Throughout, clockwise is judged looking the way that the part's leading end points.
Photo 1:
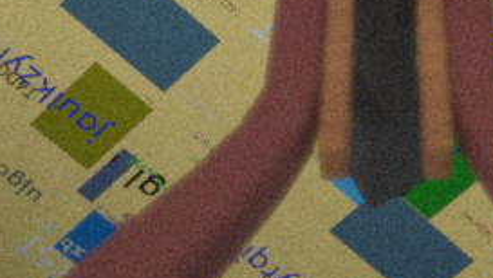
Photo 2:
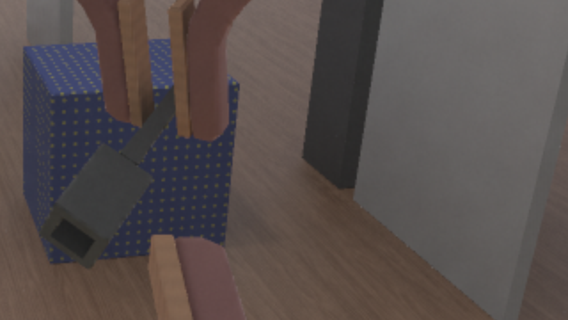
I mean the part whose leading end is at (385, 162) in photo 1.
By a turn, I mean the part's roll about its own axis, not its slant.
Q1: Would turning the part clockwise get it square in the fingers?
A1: yes
